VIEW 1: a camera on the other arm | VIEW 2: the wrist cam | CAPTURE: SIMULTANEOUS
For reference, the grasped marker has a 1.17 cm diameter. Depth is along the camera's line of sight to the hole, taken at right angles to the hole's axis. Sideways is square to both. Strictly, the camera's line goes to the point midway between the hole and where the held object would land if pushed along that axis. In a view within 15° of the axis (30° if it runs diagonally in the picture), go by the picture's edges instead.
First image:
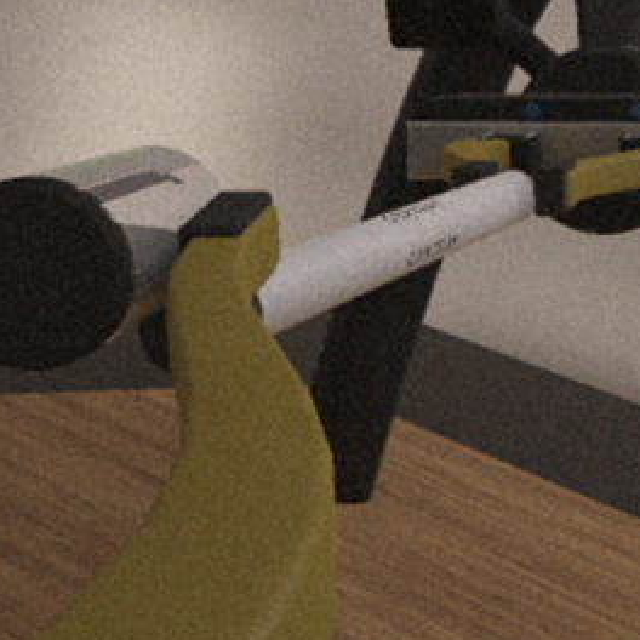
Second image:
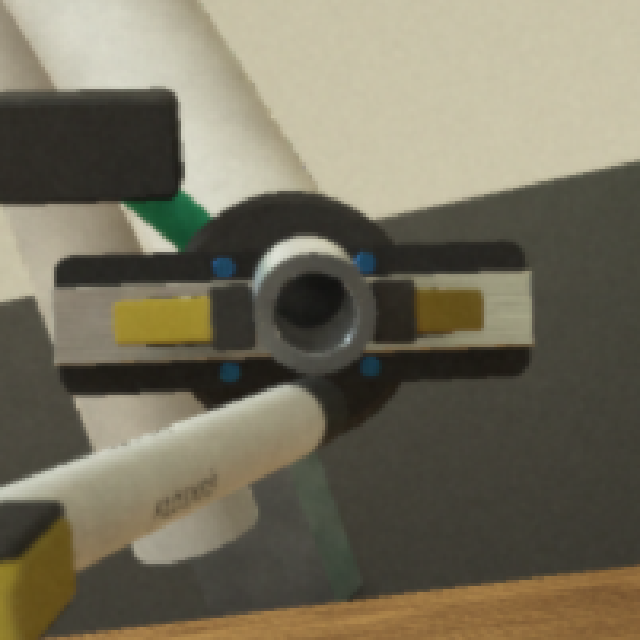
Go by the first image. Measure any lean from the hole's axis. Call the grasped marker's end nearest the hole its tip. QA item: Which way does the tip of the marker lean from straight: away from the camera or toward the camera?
The tip leans 18° away from the camera.
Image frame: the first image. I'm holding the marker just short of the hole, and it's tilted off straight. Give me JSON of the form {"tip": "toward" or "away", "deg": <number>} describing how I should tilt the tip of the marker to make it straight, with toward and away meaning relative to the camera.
{"tip": "toward", "deg": 18}
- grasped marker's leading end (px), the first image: (168, 335)
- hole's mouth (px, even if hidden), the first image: (154, 221)
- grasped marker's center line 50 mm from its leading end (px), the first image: (349, 262)
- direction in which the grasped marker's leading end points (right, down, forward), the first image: [-0.32, 0.16, -0.94]
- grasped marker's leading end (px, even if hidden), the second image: (316, 410)
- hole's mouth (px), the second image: (315, 313)
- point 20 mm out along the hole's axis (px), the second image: (320, 327)
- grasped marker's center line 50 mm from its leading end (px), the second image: (206, 458)
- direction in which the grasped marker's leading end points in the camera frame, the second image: [0.17, -0.17, 0.97]
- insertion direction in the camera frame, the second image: [-0.18, -0.20, 0.96]
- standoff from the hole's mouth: 2 mm
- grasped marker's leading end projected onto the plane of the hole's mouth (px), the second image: (315, 408)
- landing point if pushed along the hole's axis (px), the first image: (164, 338)
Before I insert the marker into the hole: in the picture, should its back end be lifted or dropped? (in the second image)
Dropped
